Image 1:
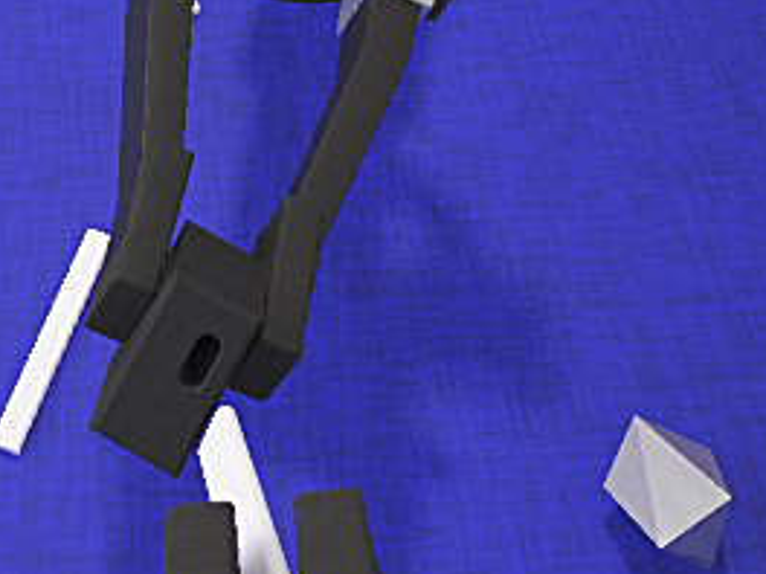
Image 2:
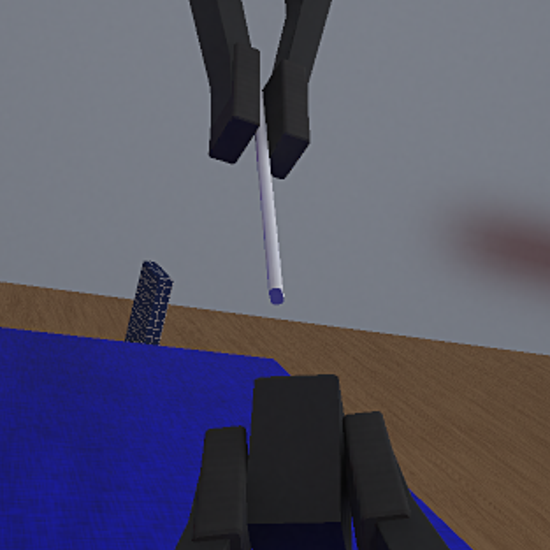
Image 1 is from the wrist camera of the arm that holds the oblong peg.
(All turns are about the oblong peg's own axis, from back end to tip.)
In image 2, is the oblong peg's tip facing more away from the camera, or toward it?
toward
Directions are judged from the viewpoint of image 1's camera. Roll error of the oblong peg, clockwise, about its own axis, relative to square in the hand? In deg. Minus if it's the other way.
32
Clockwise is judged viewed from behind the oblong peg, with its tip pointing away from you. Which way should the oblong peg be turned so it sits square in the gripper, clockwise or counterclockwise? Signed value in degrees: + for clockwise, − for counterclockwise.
-32
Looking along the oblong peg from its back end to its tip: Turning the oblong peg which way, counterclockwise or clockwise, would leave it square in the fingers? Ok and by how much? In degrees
32° counterclockwise
